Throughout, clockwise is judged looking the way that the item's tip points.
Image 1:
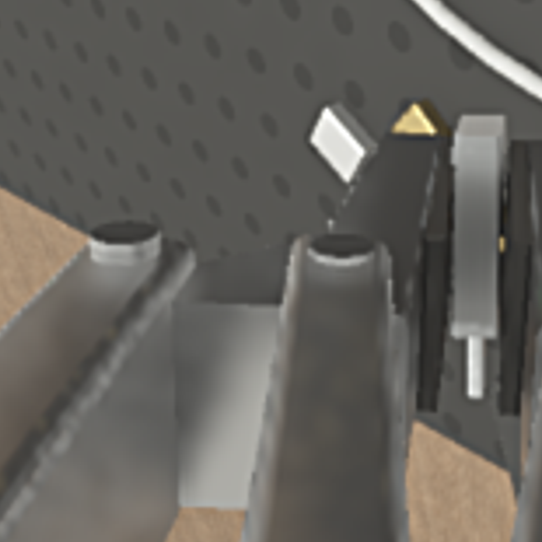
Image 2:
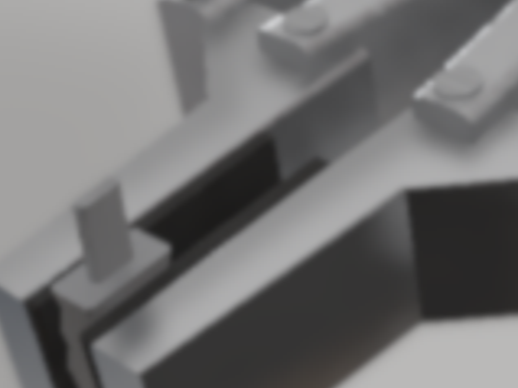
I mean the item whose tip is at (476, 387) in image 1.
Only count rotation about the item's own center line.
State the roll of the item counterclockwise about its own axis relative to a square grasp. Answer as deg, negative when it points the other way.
-3
